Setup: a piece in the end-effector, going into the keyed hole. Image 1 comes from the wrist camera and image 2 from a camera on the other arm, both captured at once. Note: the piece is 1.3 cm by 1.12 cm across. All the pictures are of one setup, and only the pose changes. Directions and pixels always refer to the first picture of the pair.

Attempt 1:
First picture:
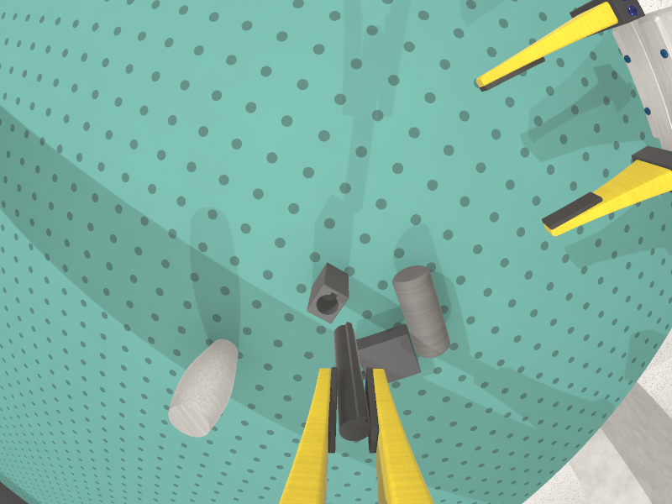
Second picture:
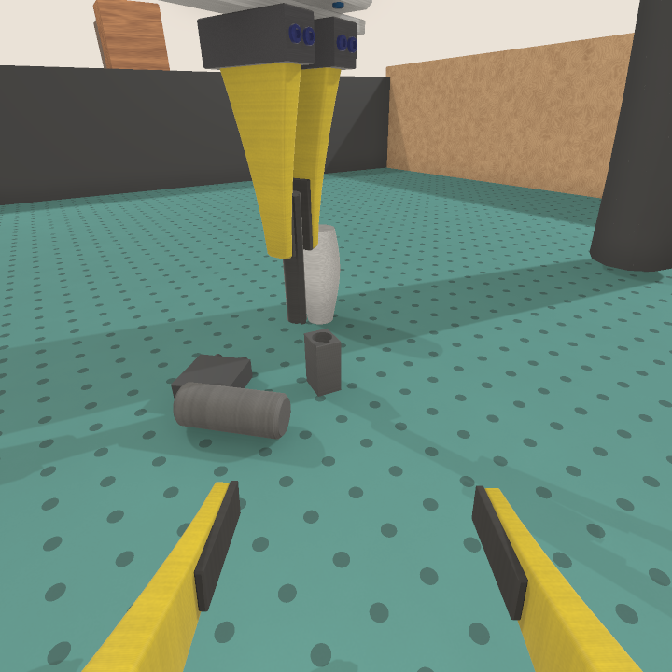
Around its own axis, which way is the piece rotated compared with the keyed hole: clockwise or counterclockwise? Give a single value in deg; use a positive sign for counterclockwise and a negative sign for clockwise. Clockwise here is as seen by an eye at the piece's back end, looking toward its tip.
11

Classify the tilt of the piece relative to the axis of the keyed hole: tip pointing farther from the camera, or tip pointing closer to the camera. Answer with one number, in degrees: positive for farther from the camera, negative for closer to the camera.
3

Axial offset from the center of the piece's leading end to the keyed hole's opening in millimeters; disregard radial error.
13.1 mm

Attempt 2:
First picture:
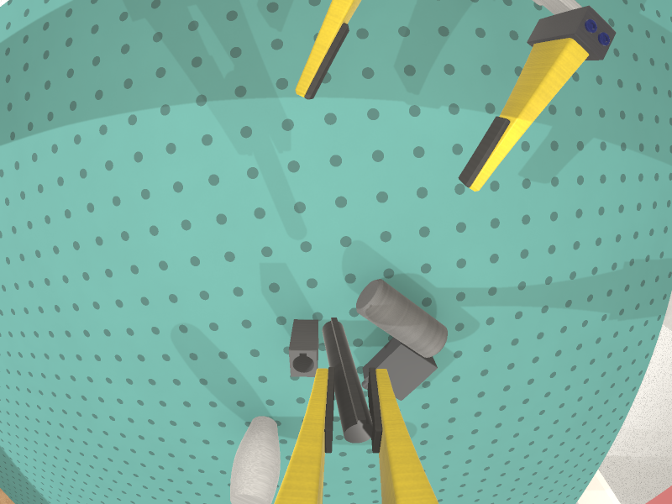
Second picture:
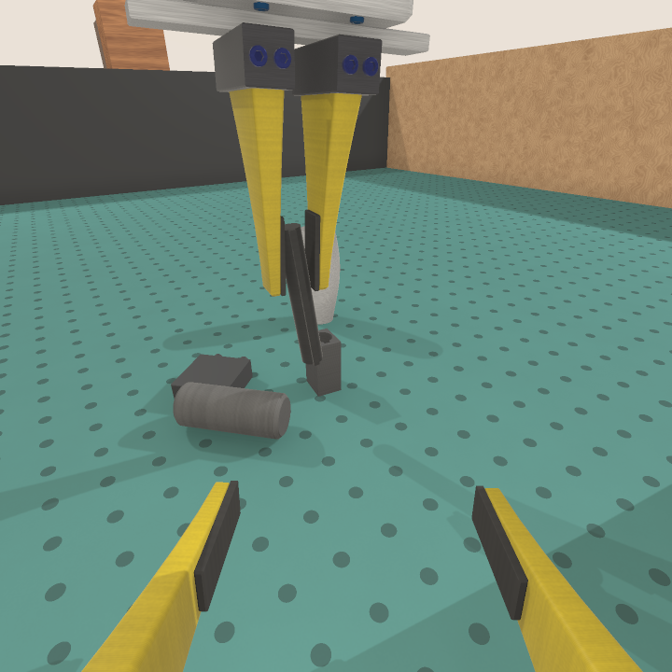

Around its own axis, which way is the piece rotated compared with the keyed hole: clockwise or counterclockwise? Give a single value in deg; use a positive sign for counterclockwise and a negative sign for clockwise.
-4

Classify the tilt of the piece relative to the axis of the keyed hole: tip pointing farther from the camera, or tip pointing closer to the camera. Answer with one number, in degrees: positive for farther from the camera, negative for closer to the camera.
-1

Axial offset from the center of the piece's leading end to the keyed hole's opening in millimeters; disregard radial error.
3.1 mm
